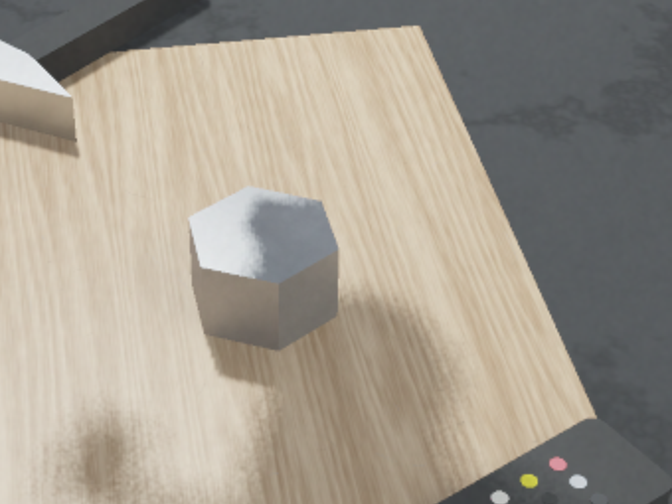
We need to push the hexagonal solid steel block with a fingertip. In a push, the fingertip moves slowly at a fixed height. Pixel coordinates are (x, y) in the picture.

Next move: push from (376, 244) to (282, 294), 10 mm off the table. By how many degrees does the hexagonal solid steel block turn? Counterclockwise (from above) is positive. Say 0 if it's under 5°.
-36
